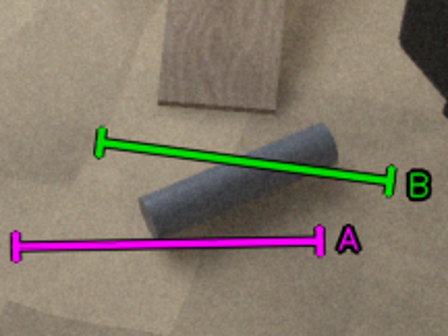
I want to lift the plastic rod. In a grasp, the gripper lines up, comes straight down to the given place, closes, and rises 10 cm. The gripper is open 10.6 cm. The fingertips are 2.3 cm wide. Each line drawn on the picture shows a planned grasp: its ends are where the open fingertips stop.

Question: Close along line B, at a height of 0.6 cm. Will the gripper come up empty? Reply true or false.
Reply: false
